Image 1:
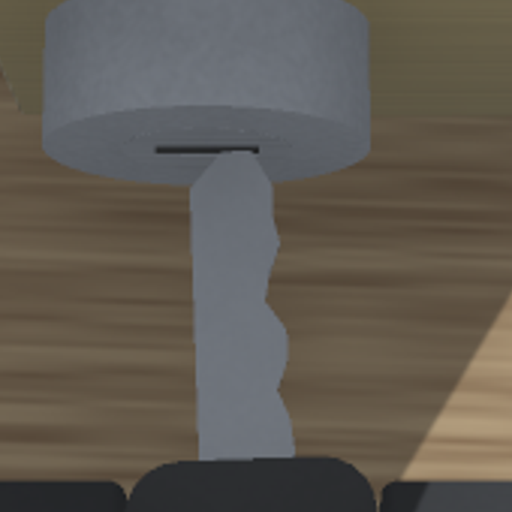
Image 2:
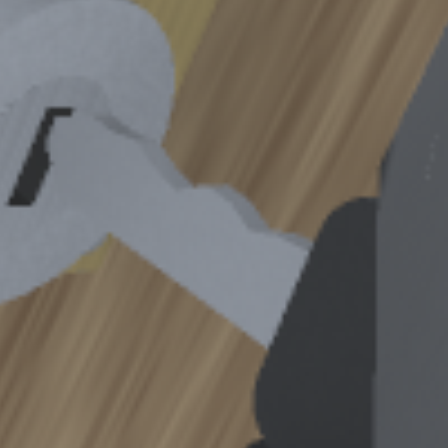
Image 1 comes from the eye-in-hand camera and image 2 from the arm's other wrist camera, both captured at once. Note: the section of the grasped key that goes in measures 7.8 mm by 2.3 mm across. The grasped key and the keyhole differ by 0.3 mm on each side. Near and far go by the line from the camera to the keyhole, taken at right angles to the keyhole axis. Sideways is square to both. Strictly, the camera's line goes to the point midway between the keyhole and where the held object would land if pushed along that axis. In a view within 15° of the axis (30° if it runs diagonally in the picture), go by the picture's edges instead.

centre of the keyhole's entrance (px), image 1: (206,149)
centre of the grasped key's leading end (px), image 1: (236,154)
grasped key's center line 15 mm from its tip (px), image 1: (243,335)
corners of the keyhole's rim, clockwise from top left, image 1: (154,144), (259,145), (258,153), (155,153)
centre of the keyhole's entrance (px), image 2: (39,156)
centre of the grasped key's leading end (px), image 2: (61,129)
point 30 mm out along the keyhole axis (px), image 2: (329,383)
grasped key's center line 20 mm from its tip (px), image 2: (251,264)
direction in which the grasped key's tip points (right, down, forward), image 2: [-0.74, -0.49, 0.46]
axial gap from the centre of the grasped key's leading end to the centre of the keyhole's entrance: 0.2 mm
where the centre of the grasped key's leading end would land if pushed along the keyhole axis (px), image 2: (60,128)
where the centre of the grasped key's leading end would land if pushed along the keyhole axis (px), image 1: (236,152)
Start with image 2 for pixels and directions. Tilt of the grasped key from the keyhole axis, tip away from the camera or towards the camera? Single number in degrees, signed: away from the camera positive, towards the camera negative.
2
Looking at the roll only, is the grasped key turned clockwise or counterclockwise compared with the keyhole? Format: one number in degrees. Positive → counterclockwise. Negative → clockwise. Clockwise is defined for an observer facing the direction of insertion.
1
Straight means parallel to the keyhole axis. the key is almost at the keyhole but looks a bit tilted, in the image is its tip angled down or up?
its tip is angled down.
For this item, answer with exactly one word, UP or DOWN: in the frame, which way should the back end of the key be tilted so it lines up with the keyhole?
DOWN
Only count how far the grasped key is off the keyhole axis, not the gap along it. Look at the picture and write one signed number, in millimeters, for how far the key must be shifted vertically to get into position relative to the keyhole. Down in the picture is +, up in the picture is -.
+2.6 mm
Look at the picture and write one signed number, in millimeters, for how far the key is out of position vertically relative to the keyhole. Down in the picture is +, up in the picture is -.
-2.6 mm
